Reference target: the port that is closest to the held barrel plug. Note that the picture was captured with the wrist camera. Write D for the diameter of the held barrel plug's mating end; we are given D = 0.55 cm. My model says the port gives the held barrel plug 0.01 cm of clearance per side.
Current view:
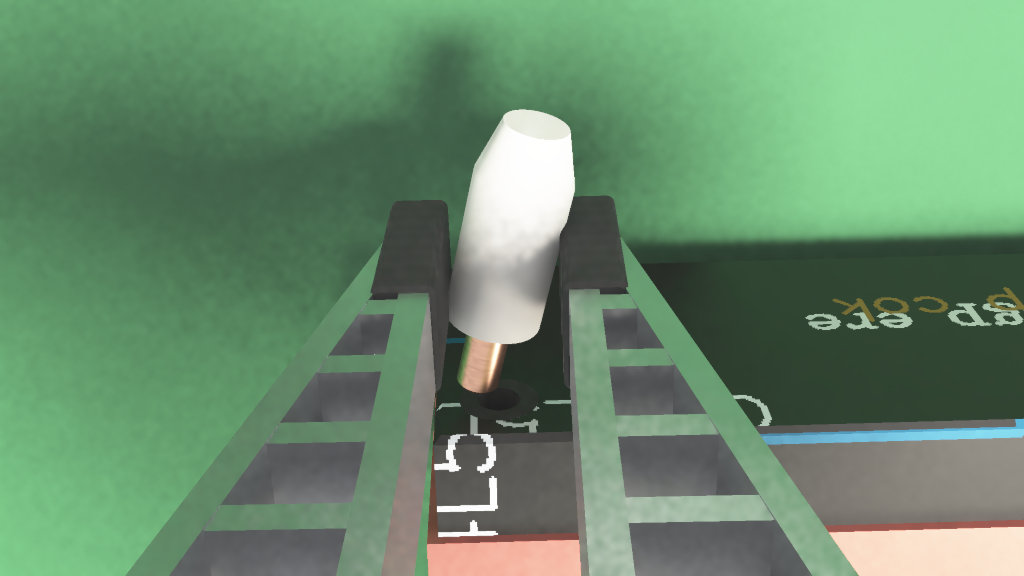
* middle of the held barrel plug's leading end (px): (476, 385)
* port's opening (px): (499, 399)
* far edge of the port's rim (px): (498, 388)
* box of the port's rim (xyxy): [478, 388, 520, 410]
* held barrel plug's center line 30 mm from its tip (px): (523, 184)
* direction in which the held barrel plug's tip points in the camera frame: [-0.20, 0.84, 0.51]
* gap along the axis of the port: 3.0 mm
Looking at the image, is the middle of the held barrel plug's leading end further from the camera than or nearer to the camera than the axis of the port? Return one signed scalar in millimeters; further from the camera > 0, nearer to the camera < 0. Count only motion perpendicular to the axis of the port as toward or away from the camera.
-1.2
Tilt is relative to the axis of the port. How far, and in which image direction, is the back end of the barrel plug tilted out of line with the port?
12° to the right
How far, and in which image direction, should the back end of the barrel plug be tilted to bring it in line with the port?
12° to the left
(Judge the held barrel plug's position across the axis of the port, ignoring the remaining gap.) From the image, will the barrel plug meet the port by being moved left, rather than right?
No
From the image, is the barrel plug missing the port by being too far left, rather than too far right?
Yes
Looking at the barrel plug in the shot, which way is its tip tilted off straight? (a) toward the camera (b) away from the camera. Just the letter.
b
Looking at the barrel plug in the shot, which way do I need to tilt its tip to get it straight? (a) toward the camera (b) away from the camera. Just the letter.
a
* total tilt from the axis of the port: 13 degrees
